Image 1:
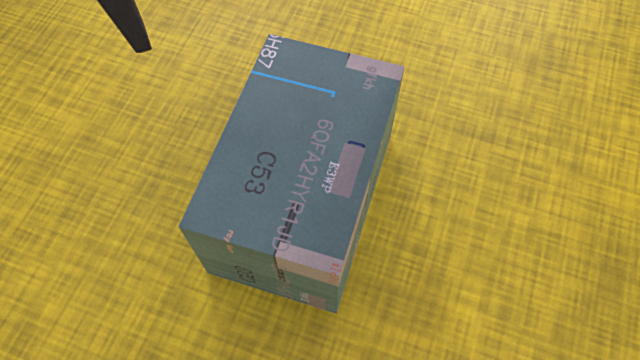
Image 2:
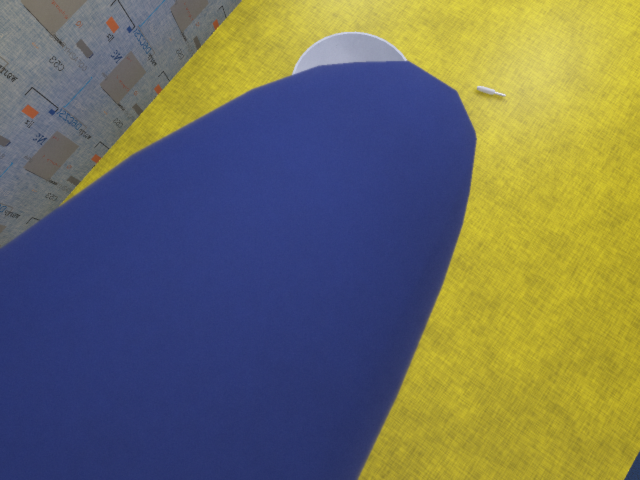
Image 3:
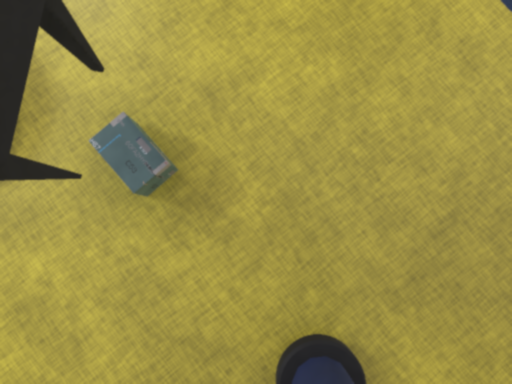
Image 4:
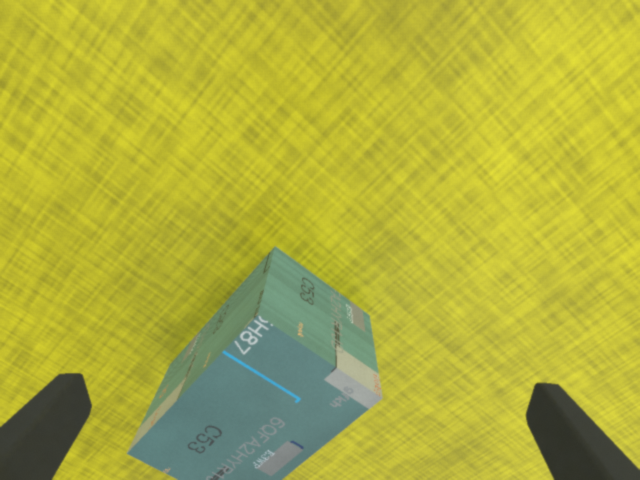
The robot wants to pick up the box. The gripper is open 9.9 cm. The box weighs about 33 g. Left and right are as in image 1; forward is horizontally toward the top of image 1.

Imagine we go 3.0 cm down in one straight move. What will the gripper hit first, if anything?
Nothing
